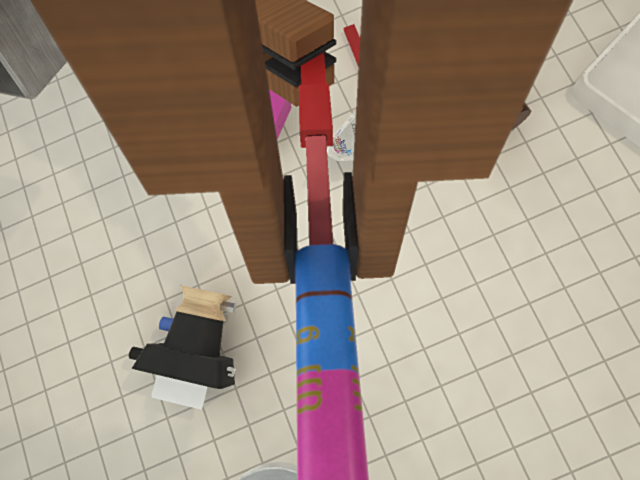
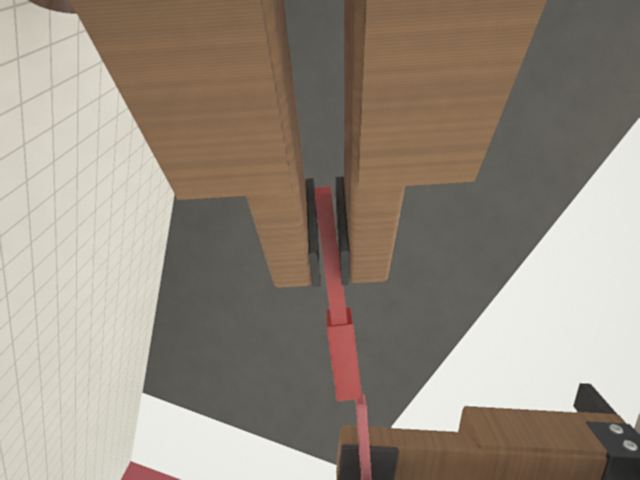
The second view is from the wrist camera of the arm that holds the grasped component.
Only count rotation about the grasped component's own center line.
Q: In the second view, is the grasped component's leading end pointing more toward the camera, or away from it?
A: Away
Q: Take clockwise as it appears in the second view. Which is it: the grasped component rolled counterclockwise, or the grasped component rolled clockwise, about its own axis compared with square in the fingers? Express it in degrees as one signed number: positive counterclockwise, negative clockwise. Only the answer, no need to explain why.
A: 0.0
